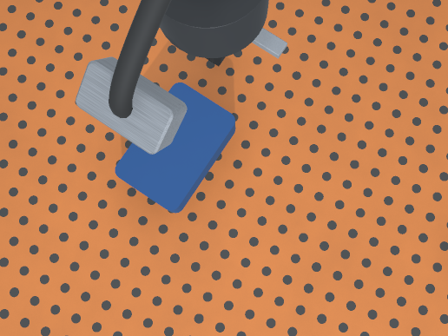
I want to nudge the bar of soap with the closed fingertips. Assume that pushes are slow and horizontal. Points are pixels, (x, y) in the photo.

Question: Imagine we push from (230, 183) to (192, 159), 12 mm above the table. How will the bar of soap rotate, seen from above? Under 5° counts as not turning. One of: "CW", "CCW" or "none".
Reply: none
